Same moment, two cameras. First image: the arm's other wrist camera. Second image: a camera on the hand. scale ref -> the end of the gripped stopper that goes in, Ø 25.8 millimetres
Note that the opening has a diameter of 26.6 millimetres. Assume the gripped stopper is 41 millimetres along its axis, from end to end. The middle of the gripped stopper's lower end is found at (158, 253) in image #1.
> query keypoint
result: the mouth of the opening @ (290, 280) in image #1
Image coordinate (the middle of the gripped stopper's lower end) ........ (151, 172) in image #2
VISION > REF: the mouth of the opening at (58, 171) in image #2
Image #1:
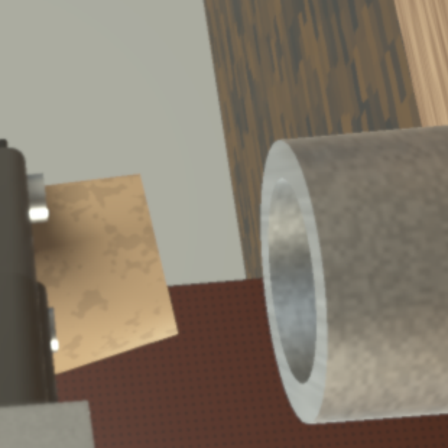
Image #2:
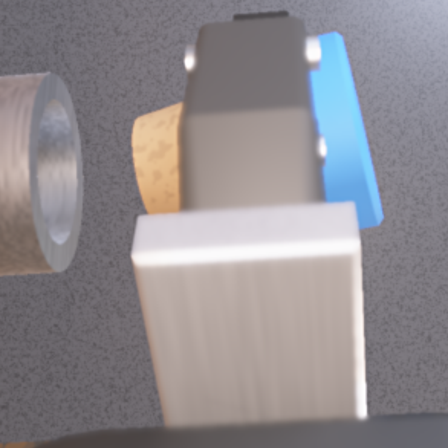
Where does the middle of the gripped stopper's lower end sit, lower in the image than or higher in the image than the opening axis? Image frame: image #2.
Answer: lower

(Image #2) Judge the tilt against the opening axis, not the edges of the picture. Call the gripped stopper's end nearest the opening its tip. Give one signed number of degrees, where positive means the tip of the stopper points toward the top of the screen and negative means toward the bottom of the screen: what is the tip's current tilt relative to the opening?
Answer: -8

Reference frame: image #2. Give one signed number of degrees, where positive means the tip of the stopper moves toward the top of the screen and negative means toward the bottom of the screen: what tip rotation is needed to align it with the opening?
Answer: 8

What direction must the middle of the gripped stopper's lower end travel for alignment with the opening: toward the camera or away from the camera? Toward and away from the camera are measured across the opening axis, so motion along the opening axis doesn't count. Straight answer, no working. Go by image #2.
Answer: toward

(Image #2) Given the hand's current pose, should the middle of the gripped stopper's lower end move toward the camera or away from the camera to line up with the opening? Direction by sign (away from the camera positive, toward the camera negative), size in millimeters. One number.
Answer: -5

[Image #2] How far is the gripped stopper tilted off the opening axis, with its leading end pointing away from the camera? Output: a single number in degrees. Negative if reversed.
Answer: 5
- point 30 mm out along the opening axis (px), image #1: (58, 300)
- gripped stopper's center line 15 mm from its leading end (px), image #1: (47, 278)
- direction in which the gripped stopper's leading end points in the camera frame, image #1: [0.96, -0.23, -0.15]
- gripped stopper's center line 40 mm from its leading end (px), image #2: (358, 127)
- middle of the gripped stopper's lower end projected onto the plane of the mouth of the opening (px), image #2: (65, 177)
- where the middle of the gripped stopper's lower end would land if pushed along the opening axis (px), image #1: (285, 242)
